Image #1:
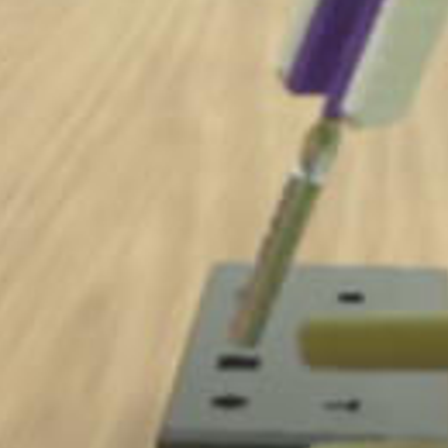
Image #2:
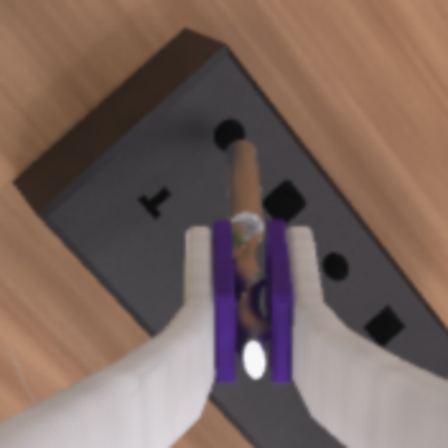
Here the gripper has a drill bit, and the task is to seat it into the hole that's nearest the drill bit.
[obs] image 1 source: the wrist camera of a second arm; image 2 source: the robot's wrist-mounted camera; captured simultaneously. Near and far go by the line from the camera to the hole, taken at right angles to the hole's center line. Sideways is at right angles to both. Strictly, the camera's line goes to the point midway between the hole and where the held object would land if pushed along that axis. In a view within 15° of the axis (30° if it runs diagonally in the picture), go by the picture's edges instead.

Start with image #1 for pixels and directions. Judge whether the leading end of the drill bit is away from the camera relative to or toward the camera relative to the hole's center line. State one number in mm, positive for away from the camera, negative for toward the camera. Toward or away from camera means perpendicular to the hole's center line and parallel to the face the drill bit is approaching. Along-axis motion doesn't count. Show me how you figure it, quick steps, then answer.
Image #1: leading end at (240, 341), hole at (229, 402)
Image #2: leading end at (241, 153), hole at (229, 135)
Let g be the gap along the axis, d the offset away from image #1's camera, and s the offset to the right in image #1
s ≈ 1.3 mm
In image #1 it looks 7.5 mm out along the axis: 0.93 g + 0.37 d = 7.5
In image #2 it looks 2.7 mm out along the axis: 0.39 g + 0.9 d - 0.21 s = 2.7
Solving: g = 8.2 mm, d = -0.2 mm
=> -0.2
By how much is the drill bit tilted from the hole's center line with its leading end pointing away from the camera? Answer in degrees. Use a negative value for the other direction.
5
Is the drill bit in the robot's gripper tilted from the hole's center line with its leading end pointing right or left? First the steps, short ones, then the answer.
Leading end at (240, 341)
20 mm back along its center line: (298, 198)
If it were straight, that would be at (240, 184)
The difference has a component of 58.1 px right
At about 8.38 px/mm, that's 58.1 / 8.38 = 6.9 mm
Its back end leans asin(6.9 / 20) = 20° that way, so its leading end points left
=> left
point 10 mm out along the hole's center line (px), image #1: (229, 326)
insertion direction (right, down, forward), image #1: [0.01, 0.94, 0.34]
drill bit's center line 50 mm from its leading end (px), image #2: (253, 346)
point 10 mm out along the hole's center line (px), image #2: (253, 150)
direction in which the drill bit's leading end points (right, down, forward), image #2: [0.00, -0.45, 0.90]
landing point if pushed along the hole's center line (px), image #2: (222, 141)
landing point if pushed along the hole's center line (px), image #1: (240, 402)
